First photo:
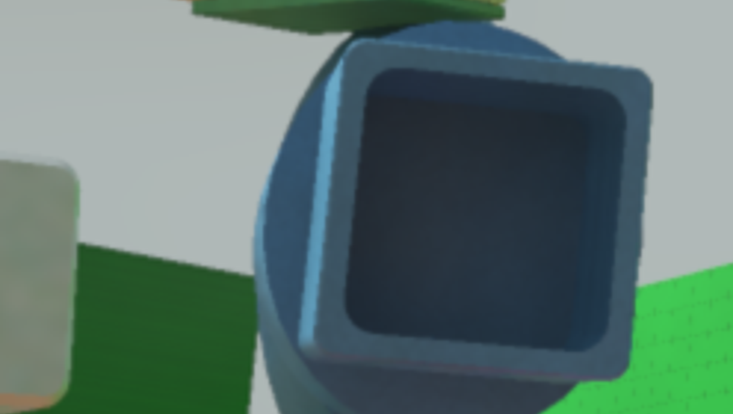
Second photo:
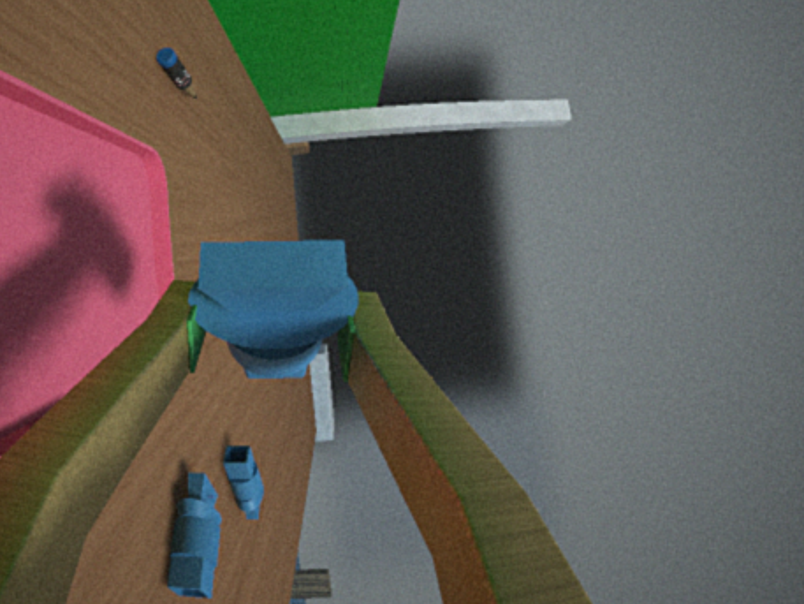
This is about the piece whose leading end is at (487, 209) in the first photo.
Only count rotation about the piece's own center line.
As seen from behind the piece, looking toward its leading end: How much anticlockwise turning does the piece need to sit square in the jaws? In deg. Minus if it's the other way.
-5
